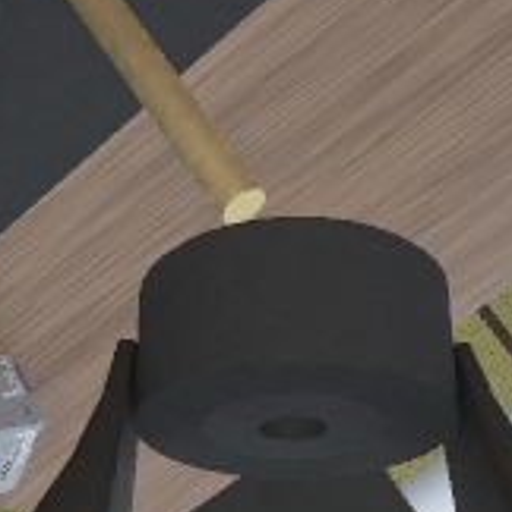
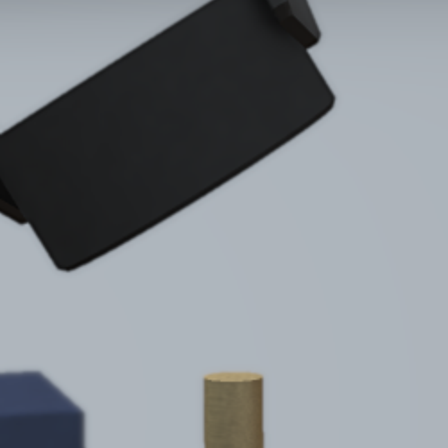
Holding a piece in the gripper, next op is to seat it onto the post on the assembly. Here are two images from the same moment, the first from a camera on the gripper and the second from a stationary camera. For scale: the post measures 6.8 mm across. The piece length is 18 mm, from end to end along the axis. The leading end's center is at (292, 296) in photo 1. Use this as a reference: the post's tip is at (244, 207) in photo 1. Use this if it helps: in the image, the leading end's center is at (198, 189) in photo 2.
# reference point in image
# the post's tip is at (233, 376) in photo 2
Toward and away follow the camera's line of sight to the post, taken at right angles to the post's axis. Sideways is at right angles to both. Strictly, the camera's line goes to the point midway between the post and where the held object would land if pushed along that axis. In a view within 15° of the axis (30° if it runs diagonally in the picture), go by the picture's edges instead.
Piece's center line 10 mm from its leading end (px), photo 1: (293, 370)
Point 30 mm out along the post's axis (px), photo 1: (362, 372)
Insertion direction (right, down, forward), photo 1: [-0.49, -0.78, 0.38]
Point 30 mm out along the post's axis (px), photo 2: (230, 108)
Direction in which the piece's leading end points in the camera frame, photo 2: [0.53, 0.84, 0.07]
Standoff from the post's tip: 20.2 mm
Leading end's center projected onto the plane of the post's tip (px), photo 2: (200, 363)
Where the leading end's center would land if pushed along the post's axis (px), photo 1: (211, 181)
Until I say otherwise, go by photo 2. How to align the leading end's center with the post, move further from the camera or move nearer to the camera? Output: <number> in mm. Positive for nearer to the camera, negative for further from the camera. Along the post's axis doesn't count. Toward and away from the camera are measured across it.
+9.6
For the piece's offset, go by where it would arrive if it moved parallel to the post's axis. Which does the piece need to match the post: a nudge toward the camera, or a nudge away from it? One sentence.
It needs a nudge toward the camera.
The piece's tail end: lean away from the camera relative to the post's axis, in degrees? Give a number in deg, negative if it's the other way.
+1
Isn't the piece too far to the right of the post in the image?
No
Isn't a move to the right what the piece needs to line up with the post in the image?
Yes
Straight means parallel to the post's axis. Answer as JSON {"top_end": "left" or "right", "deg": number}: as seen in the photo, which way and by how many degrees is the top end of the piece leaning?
{"top_end": "left", "deg": 31}
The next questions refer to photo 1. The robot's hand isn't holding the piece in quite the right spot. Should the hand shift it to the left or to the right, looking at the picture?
It should shift it to the right.
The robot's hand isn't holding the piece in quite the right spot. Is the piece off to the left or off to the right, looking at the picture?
It's off to the left.
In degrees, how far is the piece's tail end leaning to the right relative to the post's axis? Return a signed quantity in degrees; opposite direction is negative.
-30
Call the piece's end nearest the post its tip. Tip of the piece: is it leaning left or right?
Right.
